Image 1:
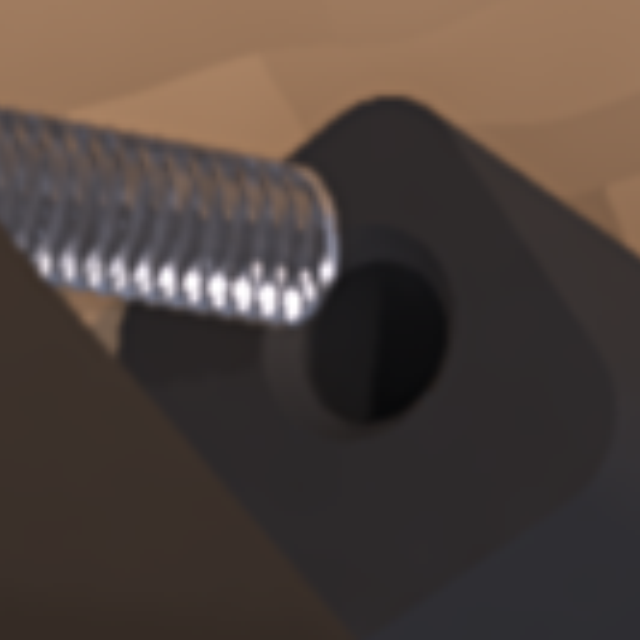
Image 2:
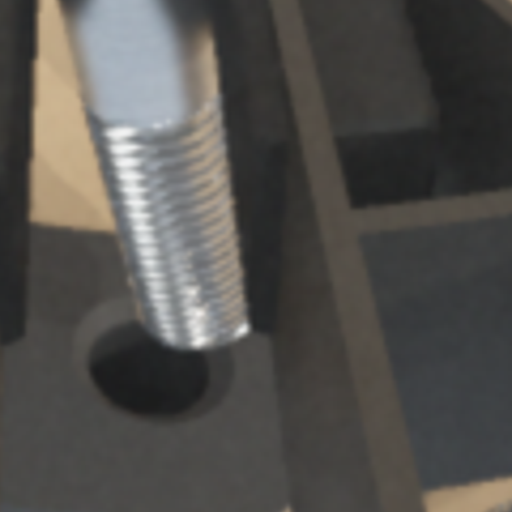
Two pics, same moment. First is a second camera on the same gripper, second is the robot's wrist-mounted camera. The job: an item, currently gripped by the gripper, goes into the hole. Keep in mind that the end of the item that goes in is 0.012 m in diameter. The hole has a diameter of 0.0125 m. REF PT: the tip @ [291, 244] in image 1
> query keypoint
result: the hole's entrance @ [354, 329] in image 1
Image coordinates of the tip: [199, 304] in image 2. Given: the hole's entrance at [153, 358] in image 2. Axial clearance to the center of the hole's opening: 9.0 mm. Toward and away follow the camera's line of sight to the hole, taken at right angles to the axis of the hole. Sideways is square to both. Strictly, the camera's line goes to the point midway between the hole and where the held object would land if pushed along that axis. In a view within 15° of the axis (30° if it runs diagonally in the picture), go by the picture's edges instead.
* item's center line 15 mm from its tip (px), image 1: [105, 210]
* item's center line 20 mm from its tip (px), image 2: [175, 190]
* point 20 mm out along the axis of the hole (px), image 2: [206, 250]
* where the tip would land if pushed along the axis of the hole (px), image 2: [176, 349]
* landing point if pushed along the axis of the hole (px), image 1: [371, 296]
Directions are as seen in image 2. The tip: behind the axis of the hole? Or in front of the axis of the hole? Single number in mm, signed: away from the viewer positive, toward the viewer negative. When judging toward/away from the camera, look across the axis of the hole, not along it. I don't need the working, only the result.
2.2
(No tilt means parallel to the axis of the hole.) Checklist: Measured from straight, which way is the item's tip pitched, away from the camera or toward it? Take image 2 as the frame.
The tip is pitched 10° away from the camera.
